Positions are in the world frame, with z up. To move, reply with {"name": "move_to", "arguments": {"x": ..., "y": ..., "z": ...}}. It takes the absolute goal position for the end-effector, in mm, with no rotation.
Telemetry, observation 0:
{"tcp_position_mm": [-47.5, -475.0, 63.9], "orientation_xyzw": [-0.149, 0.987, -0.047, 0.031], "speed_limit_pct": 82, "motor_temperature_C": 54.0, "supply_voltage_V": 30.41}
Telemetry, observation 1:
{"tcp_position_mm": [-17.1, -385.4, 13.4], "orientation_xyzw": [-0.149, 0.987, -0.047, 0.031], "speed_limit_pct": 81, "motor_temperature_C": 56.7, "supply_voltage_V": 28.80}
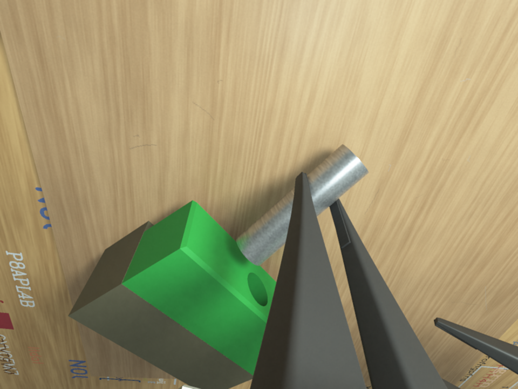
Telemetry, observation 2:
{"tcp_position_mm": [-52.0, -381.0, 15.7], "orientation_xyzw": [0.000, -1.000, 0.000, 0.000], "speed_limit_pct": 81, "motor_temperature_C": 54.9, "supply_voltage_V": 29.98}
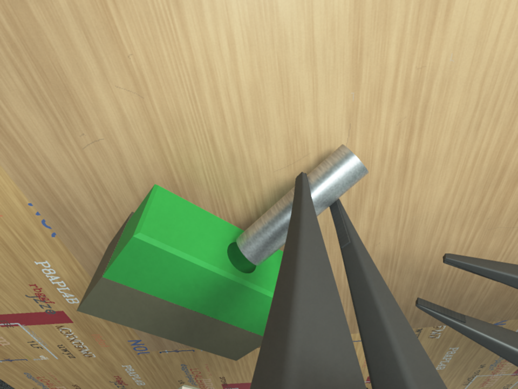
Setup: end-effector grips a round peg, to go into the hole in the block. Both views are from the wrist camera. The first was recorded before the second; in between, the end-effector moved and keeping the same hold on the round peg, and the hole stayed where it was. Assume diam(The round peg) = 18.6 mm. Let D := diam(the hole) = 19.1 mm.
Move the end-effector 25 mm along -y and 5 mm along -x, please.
{"name": "move_to", "arguments": {"x": -57.0, "y": -406.0, "z": 15.7}}

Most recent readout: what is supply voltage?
29.98 V

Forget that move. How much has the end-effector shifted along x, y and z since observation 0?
[-4.5, 94.0, -48.2]

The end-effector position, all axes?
[-52.0, -381.0, 15.7]
